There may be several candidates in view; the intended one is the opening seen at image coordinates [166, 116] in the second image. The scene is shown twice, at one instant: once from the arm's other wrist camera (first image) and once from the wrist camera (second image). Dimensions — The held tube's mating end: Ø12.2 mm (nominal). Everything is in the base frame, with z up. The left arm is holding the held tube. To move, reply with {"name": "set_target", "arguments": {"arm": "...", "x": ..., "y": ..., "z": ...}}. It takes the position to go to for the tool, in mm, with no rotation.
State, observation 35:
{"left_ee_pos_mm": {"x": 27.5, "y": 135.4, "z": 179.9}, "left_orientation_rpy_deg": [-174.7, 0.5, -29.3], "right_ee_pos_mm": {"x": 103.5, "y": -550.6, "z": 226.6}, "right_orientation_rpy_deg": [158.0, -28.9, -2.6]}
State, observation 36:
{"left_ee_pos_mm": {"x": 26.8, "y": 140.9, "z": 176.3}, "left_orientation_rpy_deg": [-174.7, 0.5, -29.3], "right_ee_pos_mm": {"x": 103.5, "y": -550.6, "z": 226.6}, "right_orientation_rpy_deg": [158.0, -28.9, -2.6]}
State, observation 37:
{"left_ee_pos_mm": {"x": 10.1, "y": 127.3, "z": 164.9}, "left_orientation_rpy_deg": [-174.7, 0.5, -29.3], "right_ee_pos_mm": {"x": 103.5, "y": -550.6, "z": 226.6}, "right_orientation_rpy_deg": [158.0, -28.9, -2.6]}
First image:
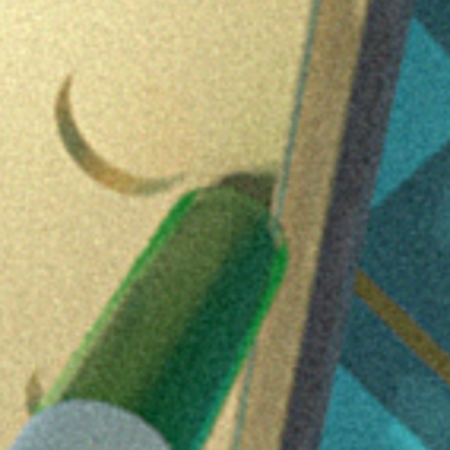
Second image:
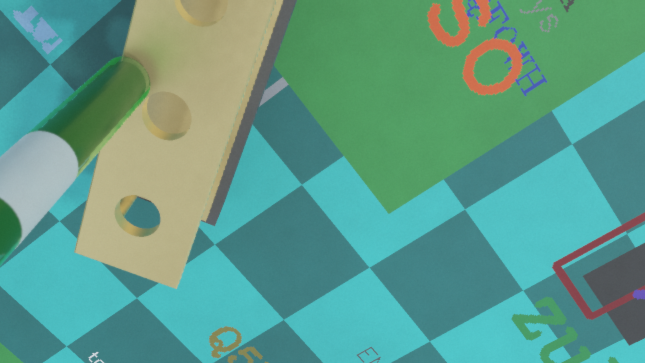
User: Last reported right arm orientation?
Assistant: [158.0, -28.9, -2.6]
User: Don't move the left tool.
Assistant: {"name": "set_target", "arguments": {"arm": "left", "x": 10.1, "y": 127.3, "z": 164.9}}
